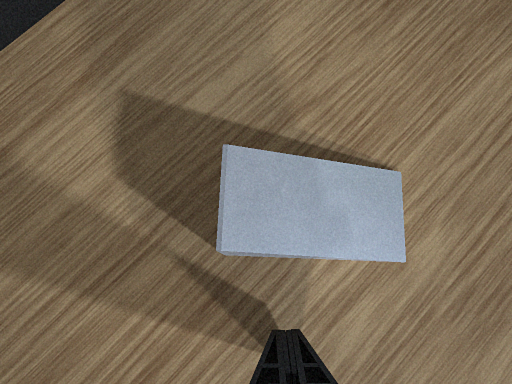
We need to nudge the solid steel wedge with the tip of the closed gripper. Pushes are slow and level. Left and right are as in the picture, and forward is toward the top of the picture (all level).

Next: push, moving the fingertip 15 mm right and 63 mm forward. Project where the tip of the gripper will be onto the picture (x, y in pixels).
(314, 203)

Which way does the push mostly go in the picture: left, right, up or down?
up

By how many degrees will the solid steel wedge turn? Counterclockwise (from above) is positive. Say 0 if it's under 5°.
24
